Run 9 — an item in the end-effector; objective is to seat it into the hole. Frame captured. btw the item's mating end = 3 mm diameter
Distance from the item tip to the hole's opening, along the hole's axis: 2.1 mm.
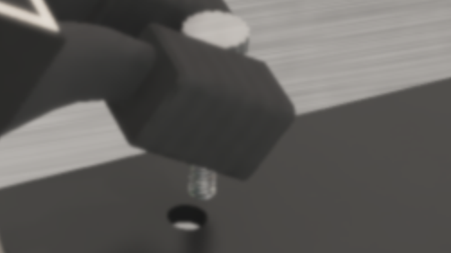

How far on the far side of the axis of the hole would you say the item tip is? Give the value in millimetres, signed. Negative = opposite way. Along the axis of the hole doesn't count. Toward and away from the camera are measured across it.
1.9

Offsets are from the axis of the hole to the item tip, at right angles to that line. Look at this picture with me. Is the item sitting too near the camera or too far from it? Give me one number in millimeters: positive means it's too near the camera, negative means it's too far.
-1.9 mm

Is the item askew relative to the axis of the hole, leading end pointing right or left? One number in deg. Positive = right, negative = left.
0
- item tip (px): [201, 192]
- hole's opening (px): [187, 216]
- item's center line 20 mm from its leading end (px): [214, 44]
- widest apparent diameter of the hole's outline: 41 px
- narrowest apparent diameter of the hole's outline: 24 px
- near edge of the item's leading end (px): [200, 200]
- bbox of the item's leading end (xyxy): [188, 184, 215, 200]
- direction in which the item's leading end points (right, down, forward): [0.00, 0.81, 0.59]
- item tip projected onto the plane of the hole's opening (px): [200, 207]
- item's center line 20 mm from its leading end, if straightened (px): [215, 41]
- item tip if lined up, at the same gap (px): [188, 201]
